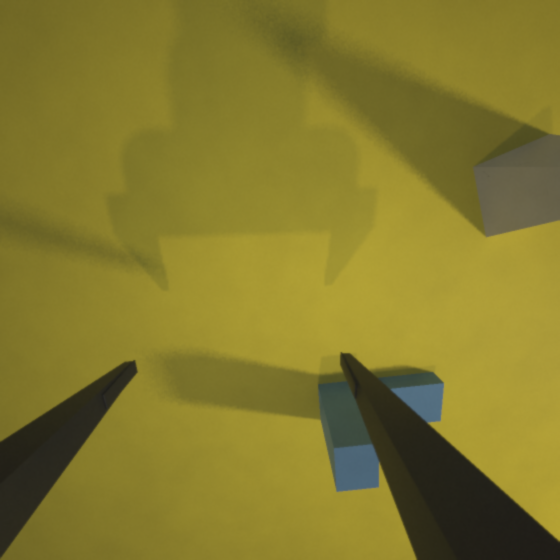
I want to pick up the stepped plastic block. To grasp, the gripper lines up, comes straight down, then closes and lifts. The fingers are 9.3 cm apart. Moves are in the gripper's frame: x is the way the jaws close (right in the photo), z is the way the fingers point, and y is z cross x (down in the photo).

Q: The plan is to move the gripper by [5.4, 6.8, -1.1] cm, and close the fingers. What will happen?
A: The fingers miss it, and close on air.

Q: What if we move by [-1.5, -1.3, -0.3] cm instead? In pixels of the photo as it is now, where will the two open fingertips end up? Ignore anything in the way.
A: [92, 344] and [309, 336]

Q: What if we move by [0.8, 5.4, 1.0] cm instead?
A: [179, 439] and [346, 432]

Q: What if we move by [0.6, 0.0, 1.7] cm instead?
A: [165, 345] and [343, 338]

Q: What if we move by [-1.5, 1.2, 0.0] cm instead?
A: [110, 390] and [308, 382]

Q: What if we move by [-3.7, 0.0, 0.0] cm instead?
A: [53, 369] and [258, 361]

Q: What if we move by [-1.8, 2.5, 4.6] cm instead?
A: [153, 357] and [293, 352]

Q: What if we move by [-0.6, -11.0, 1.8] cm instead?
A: [94, 102] and [324, 97]
